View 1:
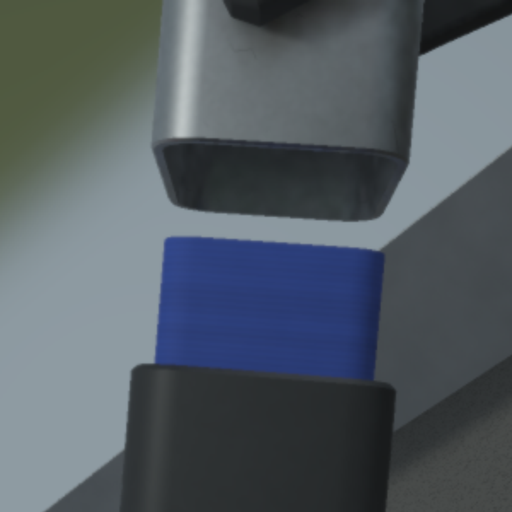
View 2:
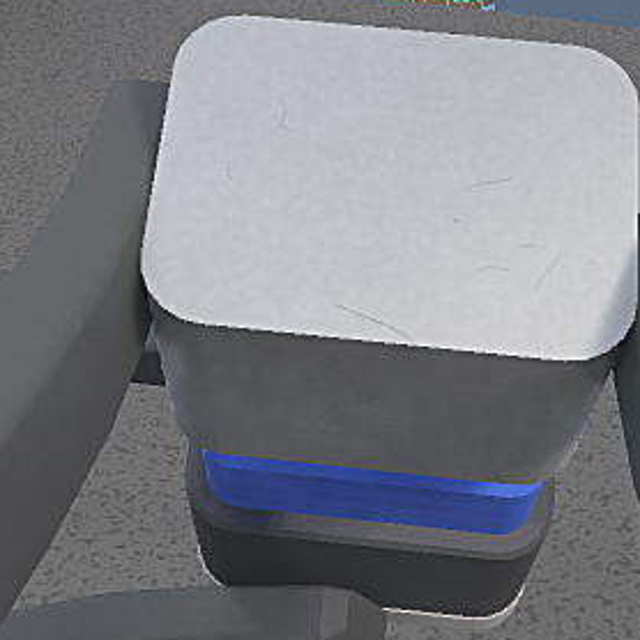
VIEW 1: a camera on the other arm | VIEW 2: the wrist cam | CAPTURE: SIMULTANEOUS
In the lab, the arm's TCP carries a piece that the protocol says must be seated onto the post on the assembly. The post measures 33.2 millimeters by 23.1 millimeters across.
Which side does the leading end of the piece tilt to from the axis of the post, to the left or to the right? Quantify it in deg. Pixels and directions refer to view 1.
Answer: 0.0°
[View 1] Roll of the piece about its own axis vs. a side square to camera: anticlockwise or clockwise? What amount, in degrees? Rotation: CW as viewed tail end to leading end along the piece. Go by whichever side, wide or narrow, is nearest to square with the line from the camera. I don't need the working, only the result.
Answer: Clockwise, 0.1°
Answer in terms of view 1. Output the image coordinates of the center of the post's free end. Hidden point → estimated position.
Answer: (272, 266)
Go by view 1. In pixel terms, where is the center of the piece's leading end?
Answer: (276, 186)
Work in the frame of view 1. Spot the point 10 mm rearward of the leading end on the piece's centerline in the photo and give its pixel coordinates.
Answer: (284, 98)
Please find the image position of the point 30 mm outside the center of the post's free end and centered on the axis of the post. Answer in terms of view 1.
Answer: (294, 3)
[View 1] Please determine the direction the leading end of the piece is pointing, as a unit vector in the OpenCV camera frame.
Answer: [-0.08, 1.00, 0.03]
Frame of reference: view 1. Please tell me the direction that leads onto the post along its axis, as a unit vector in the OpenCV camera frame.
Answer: [-0.08, 1.00, 0.03]
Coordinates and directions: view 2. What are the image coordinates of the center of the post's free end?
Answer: (380, 366)
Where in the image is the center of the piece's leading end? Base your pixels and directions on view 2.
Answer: (380, 329)
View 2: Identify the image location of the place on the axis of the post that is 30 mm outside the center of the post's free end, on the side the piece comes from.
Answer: (392, 240)
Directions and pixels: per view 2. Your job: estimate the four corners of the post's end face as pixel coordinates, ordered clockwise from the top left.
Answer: (227, 243), (554, 275), (545, 501), (195, 464)
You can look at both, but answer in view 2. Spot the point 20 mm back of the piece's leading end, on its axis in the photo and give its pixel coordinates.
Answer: (389, 241)
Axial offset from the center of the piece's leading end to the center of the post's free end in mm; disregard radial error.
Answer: 9 mm
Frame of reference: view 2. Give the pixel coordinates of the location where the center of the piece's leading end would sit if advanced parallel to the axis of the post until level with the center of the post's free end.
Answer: (377, 363)
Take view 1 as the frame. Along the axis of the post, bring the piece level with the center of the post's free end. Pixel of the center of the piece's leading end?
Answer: (269, 266)
